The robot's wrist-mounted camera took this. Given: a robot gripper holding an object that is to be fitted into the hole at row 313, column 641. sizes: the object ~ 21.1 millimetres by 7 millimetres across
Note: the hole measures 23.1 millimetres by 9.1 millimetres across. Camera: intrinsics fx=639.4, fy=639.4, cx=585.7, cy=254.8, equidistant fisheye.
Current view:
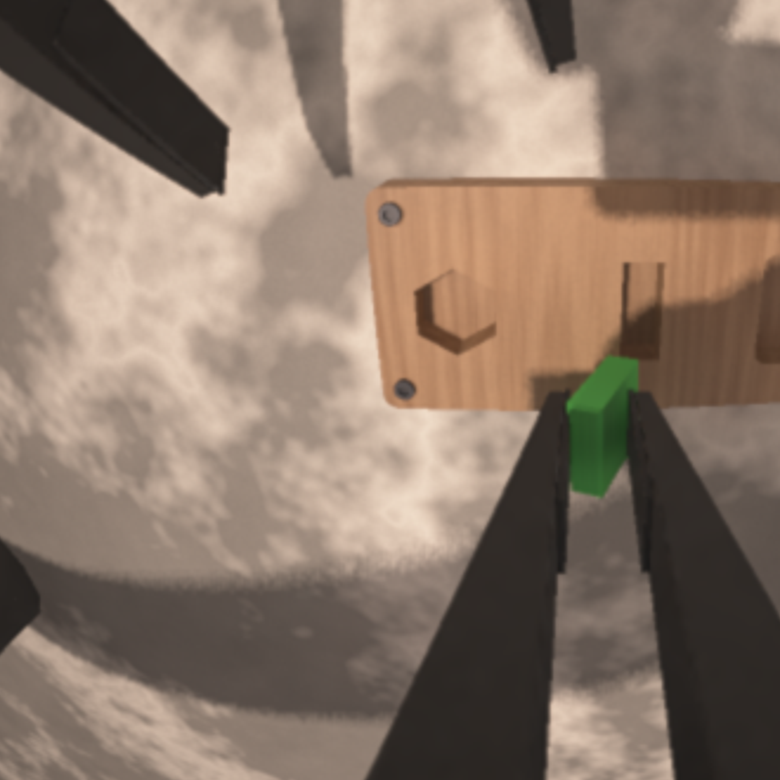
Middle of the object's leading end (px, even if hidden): (623, 398)
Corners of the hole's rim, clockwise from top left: (622, 262), (665, 262), (659, 360), (619, 361)
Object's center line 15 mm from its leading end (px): (600, 431)
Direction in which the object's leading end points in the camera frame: [0.36, -0.26, 0.90]
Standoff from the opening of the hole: 3 mm
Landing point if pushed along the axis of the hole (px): (622, 393)
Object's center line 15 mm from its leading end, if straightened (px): (631, 434)
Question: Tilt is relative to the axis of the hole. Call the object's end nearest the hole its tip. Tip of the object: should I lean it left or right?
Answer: Left.
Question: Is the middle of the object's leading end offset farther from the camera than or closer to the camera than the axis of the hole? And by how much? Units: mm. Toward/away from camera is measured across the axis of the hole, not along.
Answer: 18 mm farther
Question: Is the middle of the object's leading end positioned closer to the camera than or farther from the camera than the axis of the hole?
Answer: Farther
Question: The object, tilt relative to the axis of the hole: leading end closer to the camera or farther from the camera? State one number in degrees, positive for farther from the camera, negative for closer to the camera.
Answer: +8
